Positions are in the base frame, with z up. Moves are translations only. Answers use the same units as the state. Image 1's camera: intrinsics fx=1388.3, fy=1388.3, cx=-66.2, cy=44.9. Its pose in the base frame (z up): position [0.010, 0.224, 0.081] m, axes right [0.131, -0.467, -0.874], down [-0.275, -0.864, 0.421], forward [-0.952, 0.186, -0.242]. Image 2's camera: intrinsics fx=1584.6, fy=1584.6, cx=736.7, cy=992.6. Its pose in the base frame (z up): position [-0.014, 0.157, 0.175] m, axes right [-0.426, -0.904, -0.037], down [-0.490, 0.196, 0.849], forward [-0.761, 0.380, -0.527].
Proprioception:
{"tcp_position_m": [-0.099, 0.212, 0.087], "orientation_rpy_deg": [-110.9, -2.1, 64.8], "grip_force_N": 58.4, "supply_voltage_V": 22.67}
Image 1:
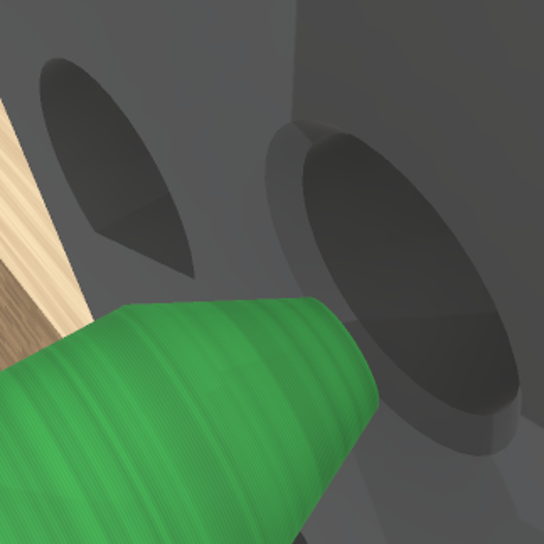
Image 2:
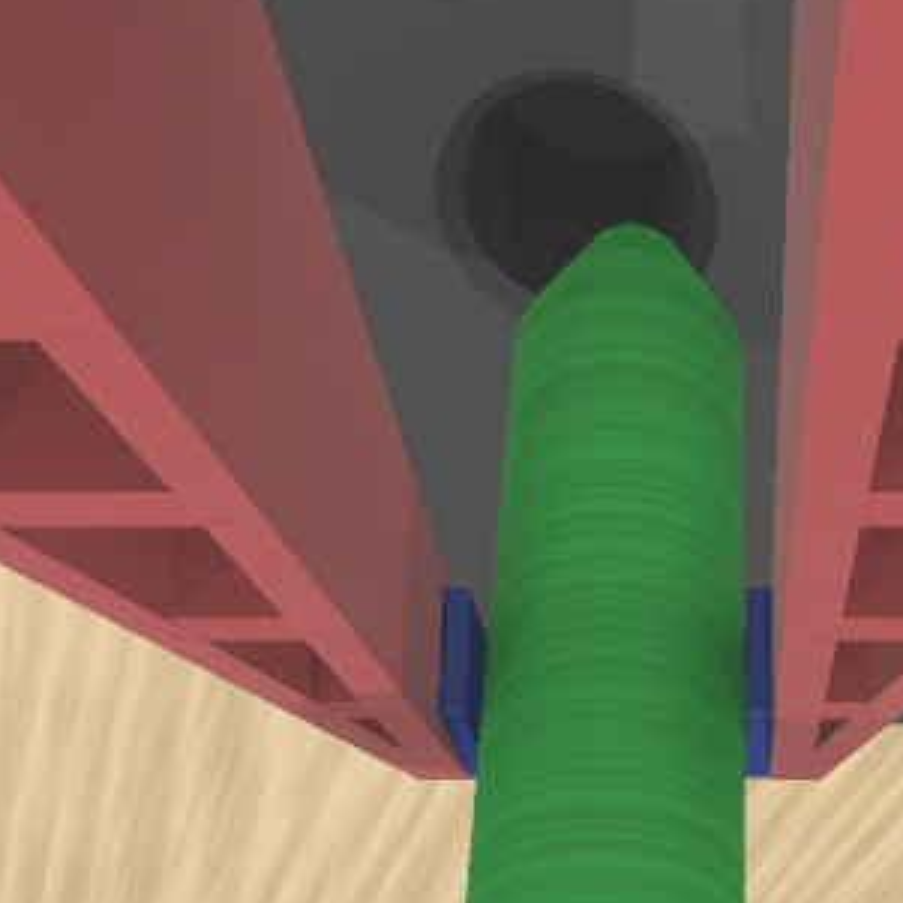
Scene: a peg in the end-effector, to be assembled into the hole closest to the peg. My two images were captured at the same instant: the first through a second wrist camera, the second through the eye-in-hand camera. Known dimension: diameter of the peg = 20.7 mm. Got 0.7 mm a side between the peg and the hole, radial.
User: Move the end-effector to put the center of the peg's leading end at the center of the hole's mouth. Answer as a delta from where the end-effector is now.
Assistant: [0.005, 0.003, -0.003]
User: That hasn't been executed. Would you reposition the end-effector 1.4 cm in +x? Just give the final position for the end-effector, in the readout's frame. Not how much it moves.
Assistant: [-0.085, 0.212, 0.087]
